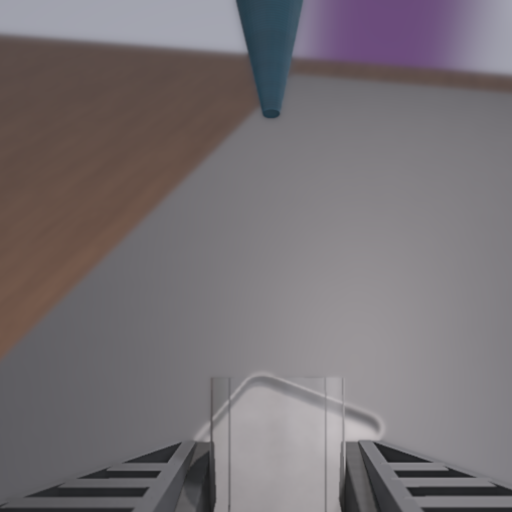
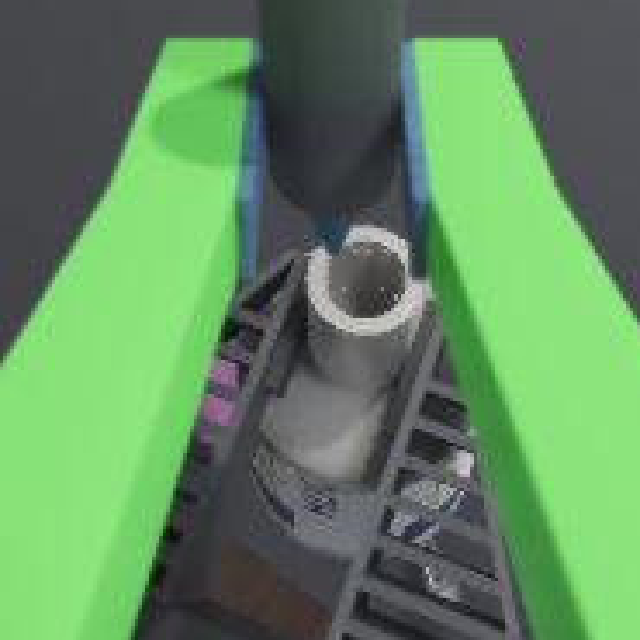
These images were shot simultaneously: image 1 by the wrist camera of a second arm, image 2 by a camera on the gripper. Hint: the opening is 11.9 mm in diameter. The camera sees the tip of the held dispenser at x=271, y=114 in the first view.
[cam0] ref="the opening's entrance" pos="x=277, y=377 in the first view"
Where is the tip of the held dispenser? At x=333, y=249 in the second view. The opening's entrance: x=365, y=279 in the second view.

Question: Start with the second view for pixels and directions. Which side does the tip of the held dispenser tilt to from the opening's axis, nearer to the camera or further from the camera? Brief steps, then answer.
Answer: If it were straight, the held dispenser would be seen about 28° from end-on
It's seen about 30° from end-on
Its back end leans 30 - 28 = 2° further from the camera, so its tip points nearer to the camera
Answer: nearer
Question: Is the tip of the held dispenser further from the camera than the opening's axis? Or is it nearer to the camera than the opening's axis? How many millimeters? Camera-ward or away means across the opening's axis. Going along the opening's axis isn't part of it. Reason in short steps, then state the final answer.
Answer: The second view: tip at x=333, y=249, opening at x=365, y=279
The first view: tip at x=271, y=114, opening at x=277, y=377
Let g be the gap along the axis, d the offset away from the second view's camera, and s the offset to the right in the second view
s ≈ -4.2 mm
In the second view it looks 3.3 mm out along the axis: 0.45 g + 0.89 d + 0.02 s = 3.3
In the first view it looks 27.3 mm out along the axis: 1.0 g - 0.01 d = 27.3
Solving: g = 27.2 mm, d = -10.0 mm
Answer: nearer, 10.0 mm
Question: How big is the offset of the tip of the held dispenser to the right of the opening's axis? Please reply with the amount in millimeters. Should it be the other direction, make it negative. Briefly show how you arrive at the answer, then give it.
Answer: Tip at x=333, y=249, opening at x=365, y=279
Gap along the axis ≈ 27.2 mm
Pushed straight in, it lands at x=333, y=345
Its miss has a component of 30.4 px to the left
Scale that way ≈ 7.21 px/mm
Offset = 30.4 / 7.21 = 4.2 mm
Answer: -4.2
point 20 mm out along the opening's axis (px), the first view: x=277, y=214
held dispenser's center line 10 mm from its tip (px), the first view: x=269, y=22
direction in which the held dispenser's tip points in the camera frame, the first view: [0.01, 1.00, -0.07]
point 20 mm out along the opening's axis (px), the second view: x=367, y=207
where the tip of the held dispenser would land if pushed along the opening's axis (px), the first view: x=271, y=376
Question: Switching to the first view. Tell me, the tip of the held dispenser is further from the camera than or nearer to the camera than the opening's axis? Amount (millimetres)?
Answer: nearer, 10.6 mm
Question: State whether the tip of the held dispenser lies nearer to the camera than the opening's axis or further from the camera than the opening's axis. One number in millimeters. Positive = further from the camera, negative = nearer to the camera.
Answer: -10.6
